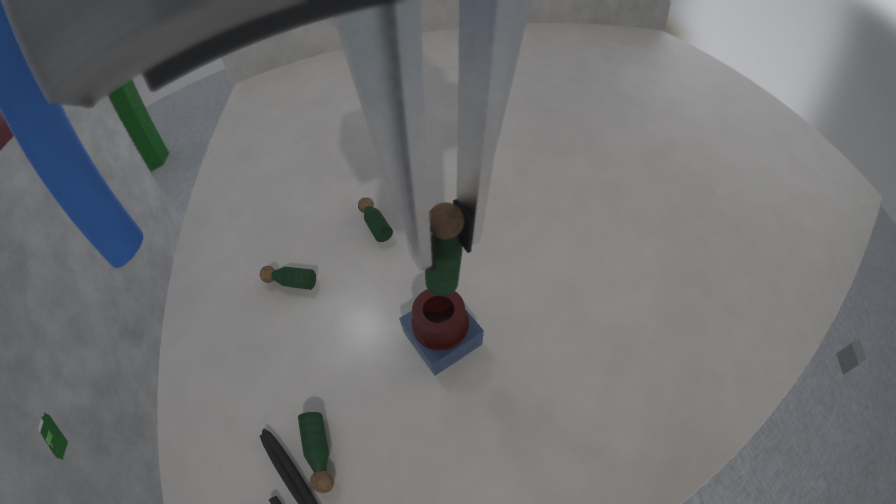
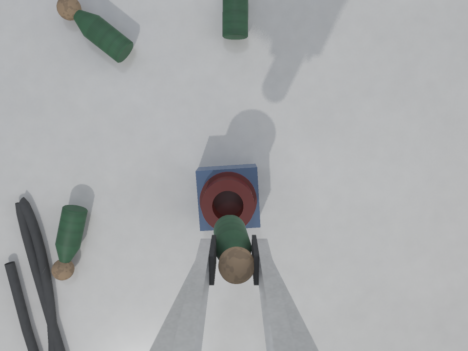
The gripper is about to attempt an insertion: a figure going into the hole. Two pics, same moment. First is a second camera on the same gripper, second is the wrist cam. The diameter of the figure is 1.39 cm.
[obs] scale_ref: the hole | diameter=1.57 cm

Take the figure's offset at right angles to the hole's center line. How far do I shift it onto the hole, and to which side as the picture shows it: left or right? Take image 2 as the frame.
1.2 mm to the left
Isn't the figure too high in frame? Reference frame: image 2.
No
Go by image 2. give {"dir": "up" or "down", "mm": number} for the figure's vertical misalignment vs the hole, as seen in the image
{"dir": "down", "mm": 4.4}
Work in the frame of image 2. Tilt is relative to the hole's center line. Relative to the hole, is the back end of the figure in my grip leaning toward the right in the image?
Yes
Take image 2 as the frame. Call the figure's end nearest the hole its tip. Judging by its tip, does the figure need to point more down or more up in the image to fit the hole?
down
